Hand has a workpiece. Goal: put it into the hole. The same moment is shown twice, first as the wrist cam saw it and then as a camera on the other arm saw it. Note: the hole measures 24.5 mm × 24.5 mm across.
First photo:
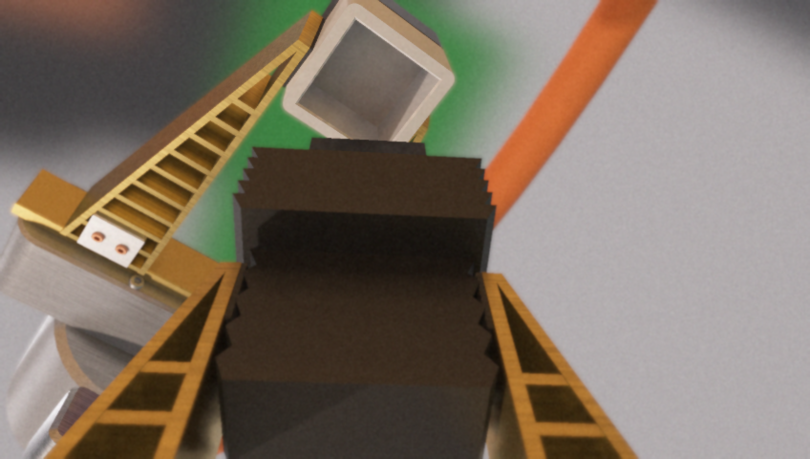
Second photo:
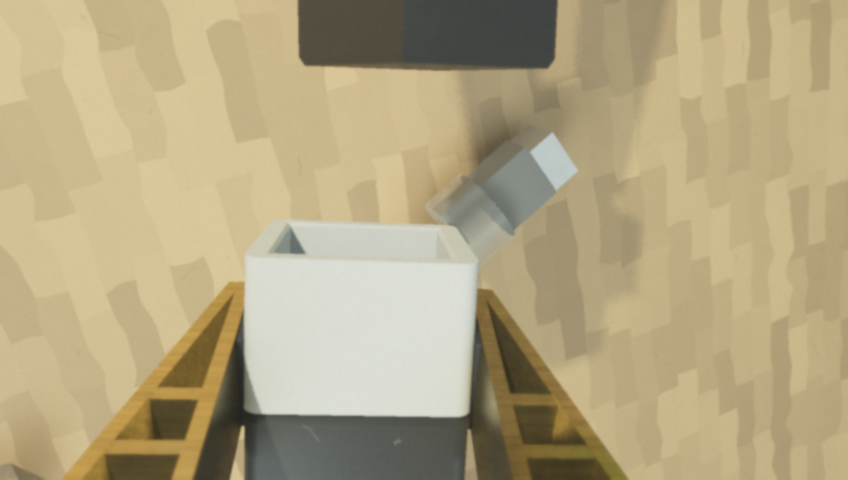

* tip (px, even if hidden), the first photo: [366, 188]
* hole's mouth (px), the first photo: [368, 91]
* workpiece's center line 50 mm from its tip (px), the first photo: [360, 327]
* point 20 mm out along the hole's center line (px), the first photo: [370, 122]
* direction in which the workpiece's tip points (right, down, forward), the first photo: [-0.03, -0.49, 0.87]
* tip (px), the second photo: [423, 67]
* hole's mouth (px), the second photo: [364, 238]
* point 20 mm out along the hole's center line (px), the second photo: [368, 104]
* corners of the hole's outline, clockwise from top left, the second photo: [290, 222], [437, 228], [453, 258], [271, 252]
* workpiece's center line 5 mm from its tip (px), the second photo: [424, 27]
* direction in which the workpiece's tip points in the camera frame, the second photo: [-0.02, 0.98, 0.20]
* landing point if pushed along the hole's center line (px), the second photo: [414, 256]
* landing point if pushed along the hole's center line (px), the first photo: [364, 143]
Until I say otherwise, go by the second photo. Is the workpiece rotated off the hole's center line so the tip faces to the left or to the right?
right
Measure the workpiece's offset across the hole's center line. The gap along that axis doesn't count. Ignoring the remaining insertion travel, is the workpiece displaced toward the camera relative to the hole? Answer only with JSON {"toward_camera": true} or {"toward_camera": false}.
{"toward_camera": true}
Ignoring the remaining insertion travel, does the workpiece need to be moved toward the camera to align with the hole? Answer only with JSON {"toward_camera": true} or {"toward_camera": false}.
{"toward_camera": false}
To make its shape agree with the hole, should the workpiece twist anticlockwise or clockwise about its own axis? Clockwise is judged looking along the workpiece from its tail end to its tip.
clockwise
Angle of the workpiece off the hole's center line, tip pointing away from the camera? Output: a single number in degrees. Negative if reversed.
1
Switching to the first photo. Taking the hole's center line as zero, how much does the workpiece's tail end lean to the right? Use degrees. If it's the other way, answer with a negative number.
-2
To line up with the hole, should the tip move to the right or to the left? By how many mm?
right, 2 mm
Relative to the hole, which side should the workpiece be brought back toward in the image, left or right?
Right
